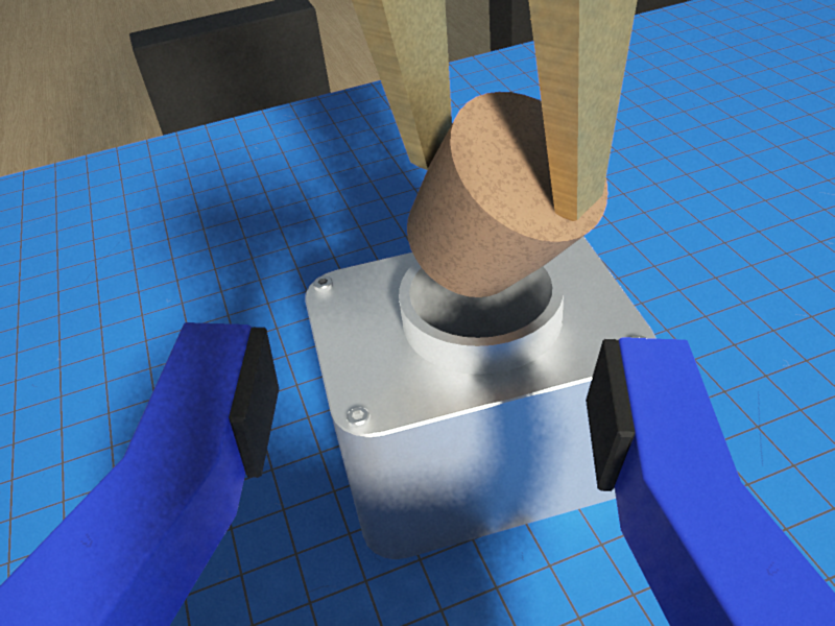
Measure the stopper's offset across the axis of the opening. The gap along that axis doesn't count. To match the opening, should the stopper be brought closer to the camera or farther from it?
Closer

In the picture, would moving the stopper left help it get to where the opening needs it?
No

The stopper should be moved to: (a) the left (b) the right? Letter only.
b

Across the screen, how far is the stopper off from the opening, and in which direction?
2.8 mm to the left

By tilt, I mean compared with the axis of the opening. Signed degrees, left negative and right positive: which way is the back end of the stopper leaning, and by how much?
+27°

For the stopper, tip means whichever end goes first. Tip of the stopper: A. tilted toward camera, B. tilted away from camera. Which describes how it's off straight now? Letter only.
B

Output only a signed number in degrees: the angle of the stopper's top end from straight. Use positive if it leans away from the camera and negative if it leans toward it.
-22
